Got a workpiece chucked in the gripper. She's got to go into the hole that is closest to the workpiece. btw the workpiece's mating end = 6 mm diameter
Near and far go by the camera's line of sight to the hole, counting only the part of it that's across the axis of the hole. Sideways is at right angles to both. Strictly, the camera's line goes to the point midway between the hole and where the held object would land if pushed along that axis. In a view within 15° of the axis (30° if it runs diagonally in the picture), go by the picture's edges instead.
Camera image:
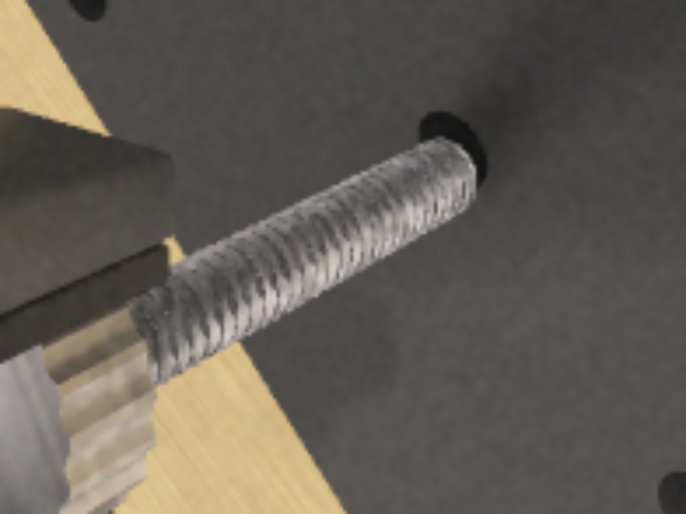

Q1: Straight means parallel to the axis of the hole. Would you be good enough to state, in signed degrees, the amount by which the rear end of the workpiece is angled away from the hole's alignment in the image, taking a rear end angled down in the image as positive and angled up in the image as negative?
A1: -8.8°
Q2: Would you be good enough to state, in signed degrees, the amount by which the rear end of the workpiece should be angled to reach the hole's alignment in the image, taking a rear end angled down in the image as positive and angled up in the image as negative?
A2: +8.8°
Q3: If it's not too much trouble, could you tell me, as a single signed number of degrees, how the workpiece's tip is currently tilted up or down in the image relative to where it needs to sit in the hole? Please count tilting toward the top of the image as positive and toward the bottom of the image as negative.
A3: -8.8°
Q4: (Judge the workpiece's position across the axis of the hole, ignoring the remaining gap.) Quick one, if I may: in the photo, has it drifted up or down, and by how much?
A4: Down, 1 mm
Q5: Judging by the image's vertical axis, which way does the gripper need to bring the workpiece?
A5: Up
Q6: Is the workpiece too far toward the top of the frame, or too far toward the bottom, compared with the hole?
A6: Too far toward the bottom
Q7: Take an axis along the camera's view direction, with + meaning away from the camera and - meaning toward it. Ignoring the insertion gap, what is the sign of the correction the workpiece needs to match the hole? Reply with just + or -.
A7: -
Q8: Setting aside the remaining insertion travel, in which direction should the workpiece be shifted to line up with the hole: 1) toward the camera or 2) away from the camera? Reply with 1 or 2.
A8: 1
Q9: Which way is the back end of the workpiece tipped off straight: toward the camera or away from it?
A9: The back end is tipped toward the camera.
